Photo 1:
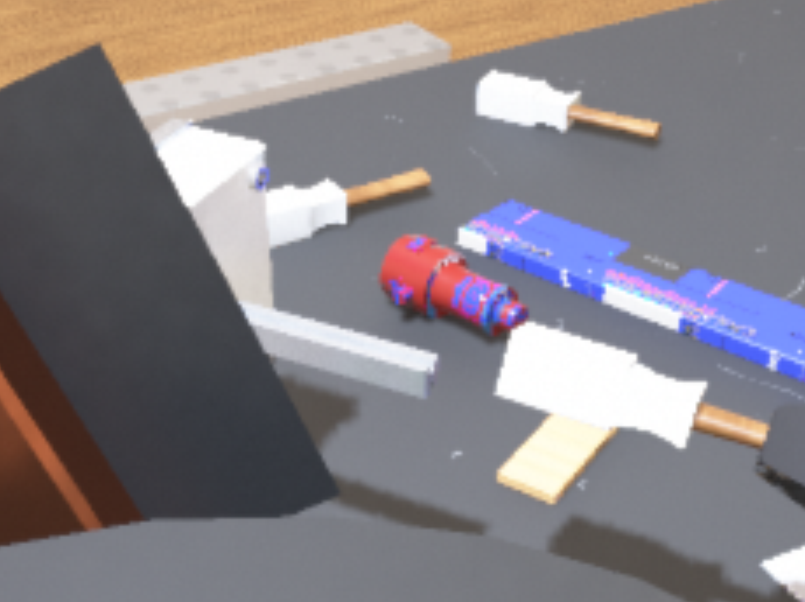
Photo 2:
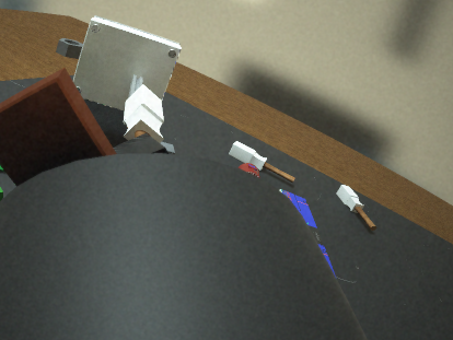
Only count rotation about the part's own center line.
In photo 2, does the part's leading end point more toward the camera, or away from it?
away
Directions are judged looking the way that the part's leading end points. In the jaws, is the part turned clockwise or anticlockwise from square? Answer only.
anticlockwise
